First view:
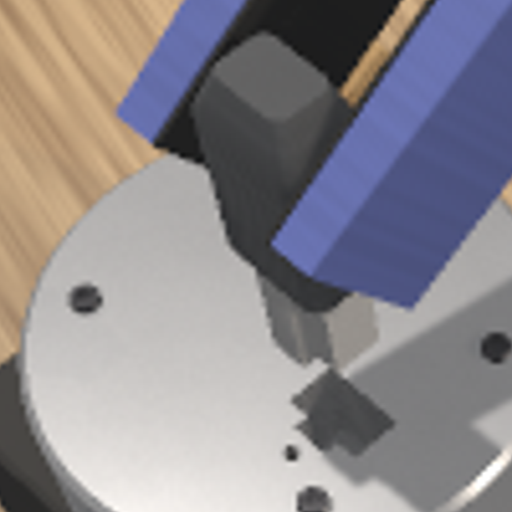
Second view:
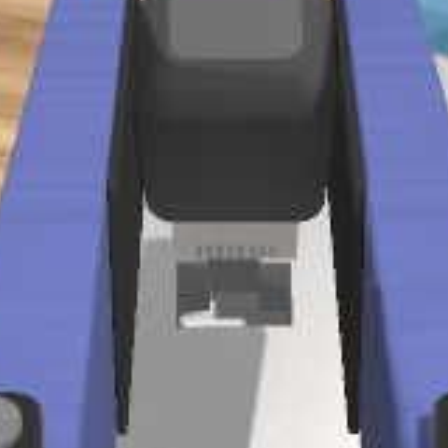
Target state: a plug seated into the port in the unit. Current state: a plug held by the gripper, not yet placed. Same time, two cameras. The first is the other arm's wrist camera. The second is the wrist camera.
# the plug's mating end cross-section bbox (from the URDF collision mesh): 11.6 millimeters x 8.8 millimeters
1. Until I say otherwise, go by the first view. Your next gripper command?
It's lined up and straight, so guide it straight in.

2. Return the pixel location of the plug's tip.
(324, 329)

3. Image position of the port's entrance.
(342, 411)

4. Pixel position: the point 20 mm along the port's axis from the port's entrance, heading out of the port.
(323, 322)

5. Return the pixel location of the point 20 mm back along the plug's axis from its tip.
(302, 223)

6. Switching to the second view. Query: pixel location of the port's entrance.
(234, 293)

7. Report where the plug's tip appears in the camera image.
(235, 227)

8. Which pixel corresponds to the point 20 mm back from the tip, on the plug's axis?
(235, 140)

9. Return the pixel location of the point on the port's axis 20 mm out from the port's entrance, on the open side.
(232, 219)

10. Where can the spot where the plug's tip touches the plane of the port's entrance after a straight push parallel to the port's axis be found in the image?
(236, 294)

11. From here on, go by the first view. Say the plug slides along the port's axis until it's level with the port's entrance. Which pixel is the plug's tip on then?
(342, 410)

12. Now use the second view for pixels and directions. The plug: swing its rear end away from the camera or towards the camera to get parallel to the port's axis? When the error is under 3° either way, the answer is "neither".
neither
